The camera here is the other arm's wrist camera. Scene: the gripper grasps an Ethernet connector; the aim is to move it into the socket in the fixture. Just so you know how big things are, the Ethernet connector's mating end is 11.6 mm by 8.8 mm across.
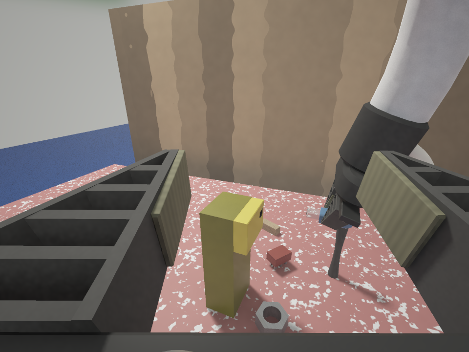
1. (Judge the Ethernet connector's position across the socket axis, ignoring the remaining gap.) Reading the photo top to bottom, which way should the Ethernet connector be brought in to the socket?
Toward the bottom
